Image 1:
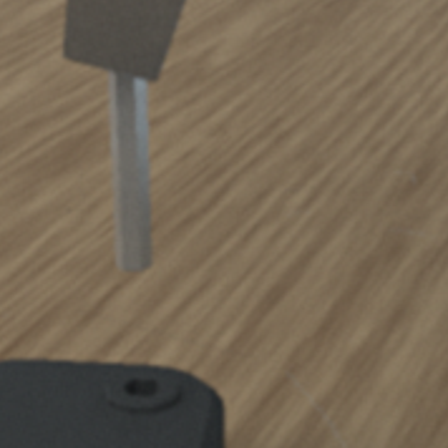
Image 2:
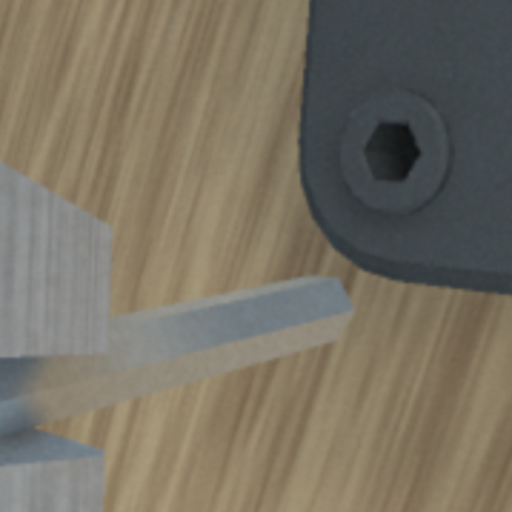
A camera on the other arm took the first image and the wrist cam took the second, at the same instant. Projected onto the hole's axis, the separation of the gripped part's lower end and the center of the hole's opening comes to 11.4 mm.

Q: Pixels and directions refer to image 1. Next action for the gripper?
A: Tilt the gripped part's rear end 5.8° towards the camera, pivoting on its tip. Turn it 2.5° clockwise, as seen from its rear end. Shift the gripped part 1 mm right and 12 mm towards the camera. Then guide it straight in.
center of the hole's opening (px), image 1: (142, 386)
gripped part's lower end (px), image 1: (134, 267)
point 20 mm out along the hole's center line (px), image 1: (137, 241)
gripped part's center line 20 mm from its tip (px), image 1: (128, 118)
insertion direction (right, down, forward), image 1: [0.06, 0.92, 0.39]
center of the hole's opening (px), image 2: (389, 151)
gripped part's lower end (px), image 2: (326, 307)
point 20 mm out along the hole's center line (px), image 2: (234, 131)
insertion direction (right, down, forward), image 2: [0.55, 0.02, 0.83]
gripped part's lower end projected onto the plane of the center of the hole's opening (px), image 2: (406, 302)
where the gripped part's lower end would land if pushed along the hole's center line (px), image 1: (137, 344)

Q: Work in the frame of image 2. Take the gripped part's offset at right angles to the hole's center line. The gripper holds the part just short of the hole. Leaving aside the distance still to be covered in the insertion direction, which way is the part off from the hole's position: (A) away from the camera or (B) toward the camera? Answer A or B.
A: B
